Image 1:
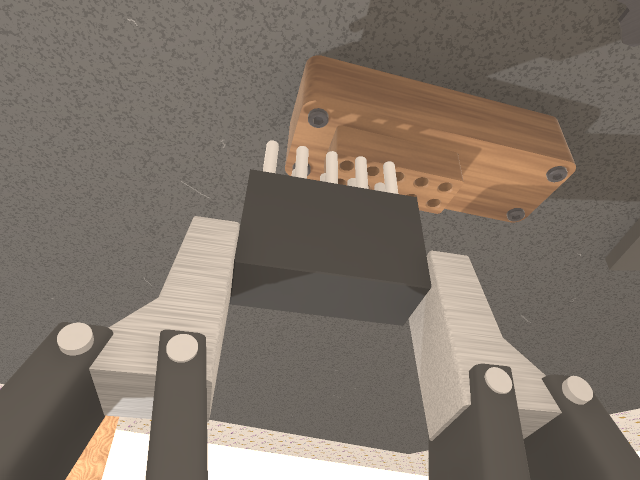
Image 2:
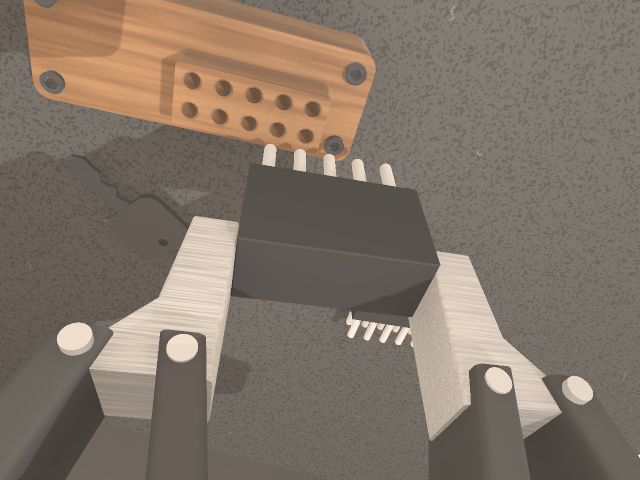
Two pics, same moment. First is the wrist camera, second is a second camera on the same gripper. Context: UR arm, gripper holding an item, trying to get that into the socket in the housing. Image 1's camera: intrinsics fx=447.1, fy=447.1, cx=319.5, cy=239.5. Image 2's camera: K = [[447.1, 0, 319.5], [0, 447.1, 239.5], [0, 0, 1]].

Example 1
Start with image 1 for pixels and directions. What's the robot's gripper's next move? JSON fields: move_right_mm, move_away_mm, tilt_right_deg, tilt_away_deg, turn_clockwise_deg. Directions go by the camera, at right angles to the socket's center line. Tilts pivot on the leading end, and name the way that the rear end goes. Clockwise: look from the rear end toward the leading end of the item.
{"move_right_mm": 18.4, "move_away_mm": 16.7, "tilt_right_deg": -1, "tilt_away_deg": 4, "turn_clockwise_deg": 3}

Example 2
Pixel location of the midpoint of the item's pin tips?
[328, 166]

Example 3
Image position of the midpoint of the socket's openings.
[392, 186]

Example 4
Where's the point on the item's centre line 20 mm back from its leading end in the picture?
[327, 220]

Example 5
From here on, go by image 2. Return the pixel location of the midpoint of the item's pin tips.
[325, 171]

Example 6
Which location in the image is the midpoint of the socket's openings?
[251, 110]

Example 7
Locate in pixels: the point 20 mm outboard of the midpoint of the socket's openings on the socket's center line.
[244, 142]

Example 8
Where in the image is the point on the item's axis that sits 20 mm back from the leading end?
[328, 215]

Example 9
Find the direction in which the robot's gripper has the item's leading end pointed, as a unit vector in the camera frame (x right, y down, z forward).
[-0.03, -0.66, 0.75]

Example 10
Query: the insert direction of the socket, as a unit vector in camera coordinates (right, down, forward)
[-0.04, -0.60, 0.80]

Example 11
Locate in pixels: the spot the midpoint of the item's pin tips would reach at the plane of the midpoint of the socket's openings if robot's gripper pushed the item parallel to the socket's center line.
[324, 159]

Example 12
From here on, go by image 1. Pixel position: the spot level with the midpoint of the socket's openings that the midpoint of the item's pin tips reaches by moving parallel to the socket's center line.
[329, 148]

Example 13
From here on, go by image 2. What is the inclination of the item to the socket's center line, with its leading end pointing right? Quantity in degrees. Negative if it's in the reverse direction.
0.7
